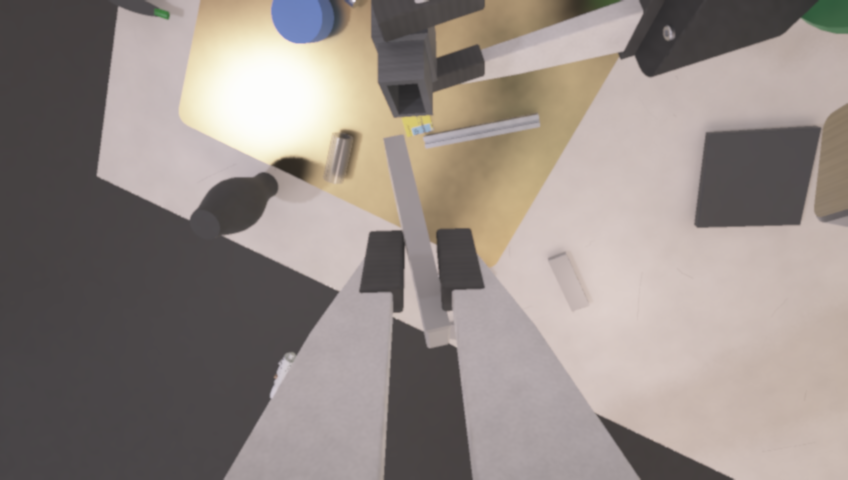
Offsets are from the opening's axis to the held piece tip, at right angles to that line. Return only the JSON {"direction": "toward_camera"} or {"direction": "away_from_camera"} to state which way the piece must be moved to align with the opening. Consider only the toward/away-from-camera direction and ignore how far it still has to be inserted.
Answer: {"direction": "toward_camera"}
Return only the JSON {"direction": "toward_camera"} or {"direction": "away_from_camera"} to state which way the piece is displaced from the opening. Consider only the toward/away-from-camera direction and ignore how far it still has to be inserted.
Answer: {"direction": "away_from_camera"}
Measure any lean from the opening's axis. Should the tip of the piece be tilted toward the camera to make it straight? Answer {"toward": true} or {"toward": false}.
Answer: {"toward": true}
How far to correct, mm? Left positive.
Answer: -3.9 mm
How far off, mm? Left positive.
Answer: 3.9 mm
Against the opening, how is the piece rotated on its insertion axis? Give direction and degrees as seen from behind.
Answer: Clockwise 7.2°
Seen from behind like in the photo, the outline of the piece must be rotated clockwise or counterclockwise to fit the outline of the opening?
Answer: counterclockwise
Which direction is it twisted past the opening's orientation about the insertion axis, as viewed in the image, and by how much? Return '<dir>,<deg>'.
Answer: clockwise,7.2
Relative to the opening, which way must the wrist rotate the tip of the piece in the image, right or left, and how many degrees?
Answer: Right, 10.5 degrees
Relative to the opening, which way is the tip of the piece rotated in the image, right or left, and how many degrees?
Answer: Left, 10.5 degrees
